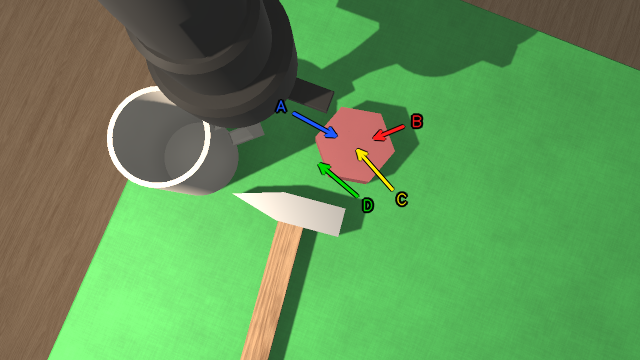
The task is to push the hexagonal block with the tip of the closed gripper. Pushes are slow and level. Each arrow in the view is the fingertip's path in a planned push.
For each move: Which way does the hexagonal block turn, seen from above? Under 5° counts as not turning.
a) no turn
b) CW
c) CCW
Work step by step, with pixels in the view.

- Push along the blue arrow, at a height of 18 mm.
Center of mass: (353, 146)
Path: (293, 113) to (335, 135)
The line of the push goes through the center of mass.
That leaves almost no lever to turn it.
Answer: a
